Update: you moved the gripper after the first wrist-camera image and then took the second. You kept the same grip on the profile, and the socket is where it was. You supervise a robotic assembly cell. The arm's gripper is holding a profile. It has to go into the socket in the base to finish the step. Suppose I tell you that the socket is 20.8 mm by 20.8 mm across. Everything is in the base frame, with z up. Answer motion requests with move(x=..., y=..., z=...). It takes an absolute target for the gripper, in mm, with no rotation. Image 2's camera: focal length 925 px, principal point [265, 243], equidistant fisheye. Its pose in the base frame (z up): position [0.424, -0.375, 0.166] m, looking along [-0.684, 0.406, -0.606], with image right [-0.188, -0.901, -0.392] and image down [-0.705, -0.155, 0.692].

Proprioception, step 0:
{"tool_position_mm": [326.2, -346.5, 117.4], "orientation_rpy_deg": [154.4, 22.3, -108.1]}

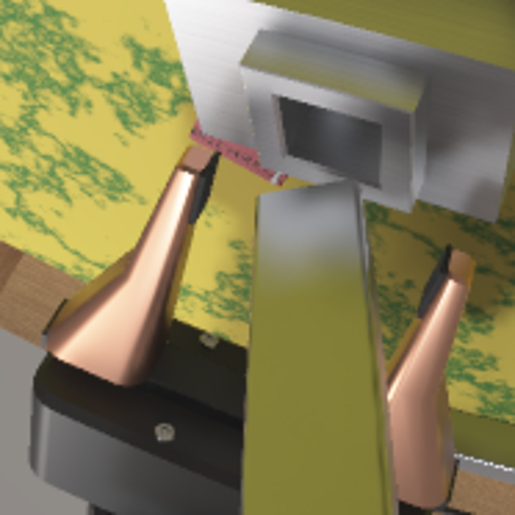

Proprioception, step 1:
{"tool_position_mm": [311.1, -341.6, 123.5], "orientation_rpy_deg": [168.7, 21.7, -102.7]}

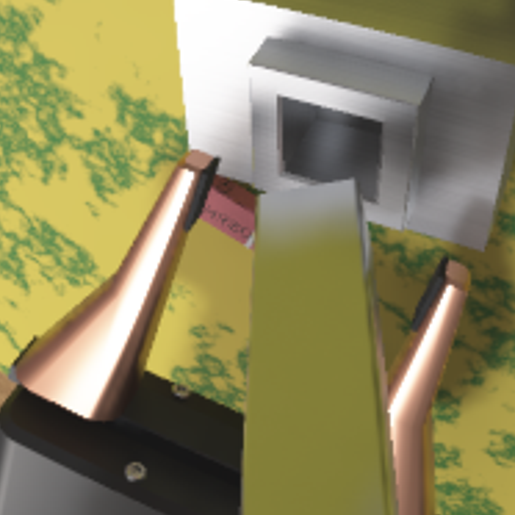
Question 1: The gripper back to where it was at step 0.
move(x=326.2, y=-346.5, z=117.4)

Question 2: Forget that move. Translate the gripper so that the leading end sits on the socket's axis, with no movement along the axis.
move(x=317.0, y=-339.1, z=123.5)

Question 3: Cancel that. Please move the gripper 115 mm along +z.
move(x=311.1, y=-341.6, z=238.5)

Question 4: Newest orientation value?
[168.7, 21.7, -102.7]
